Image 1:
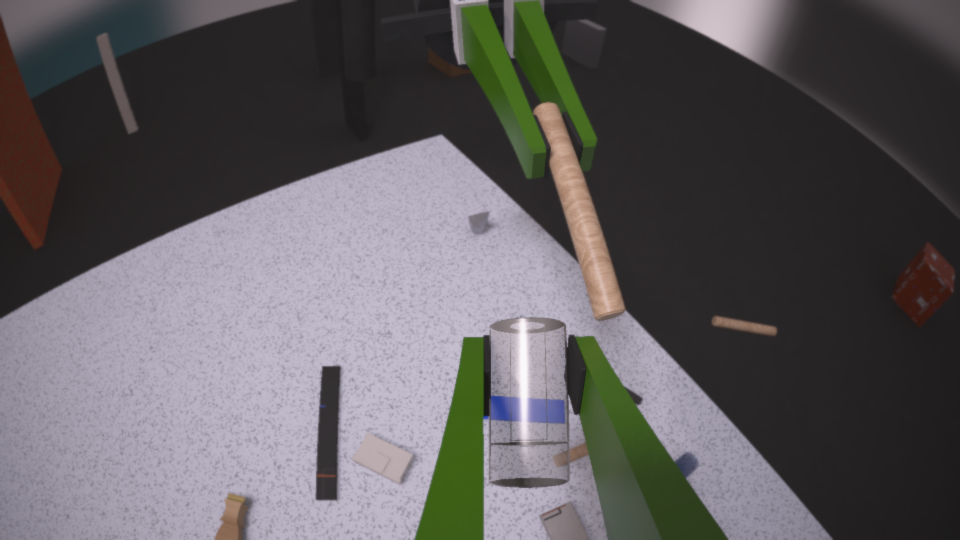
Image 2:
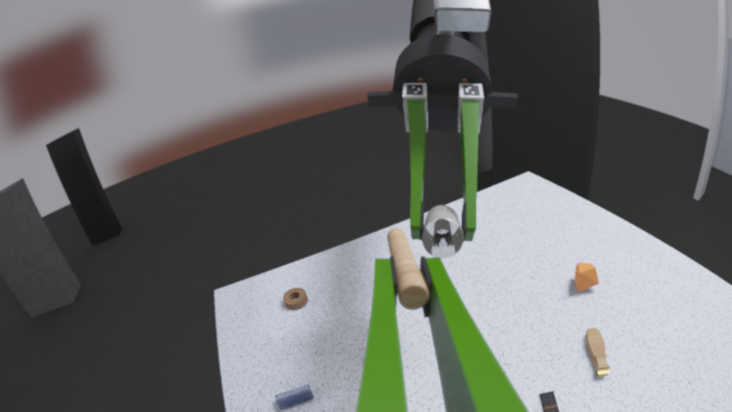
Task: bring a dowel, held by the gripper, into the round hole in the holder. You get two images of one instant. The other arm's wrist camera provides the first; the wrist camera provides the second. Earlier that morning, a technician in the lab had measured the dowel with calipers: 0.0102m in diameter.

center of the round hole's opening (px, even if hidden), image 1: (527, 326)
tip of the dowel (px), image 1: (610, 316)
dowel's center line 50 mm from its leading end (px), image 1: (569, 178)
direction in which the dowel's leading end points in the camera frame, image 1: [0.19, 0.92, -0.33]
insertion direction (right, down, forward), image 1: [0.00, 0.94, -0.34]
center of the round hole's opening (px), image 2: (442, 239)
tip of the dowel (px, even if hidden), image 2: (395, 236)
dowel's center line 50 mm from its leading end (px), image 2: (404, 265)
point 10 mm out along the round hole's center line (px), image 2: (442, 243)
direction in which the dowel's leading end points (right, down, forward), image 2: [0.01, -0.16, 0.99]
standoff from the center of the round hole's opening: 2.4 mm
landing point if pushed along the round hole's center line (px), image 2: (396, 235)
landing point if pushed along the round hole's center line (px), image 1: (611, 324)
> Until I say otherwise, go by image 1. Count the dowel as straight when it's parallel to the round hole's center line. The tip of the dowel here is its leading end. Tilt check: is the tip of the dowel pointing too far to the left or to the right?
right
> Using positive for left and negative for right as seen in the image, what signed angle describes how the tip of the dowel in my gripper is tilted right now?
-11°
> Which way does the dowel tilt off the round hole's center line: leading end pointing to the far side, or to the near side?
far side
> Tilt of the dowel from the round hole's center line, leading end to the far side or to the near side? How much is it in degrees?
far side, 2°
